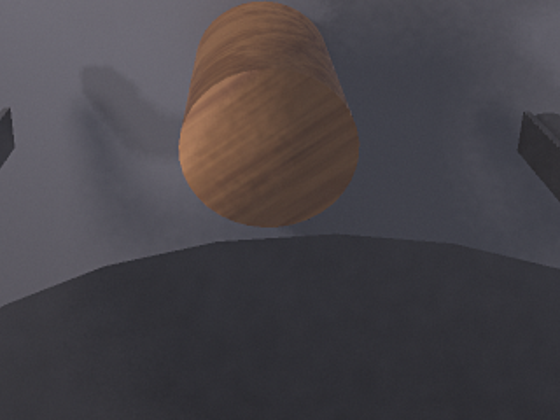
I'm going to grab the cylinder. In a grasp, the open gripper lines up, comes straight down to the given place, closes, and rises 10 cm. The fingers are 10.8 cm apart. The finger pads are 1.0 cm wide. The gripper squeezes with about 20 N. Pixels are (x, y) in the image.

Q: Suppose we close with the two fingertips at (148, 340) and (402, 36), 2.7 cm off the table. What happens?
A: It slips out as the fingers close.
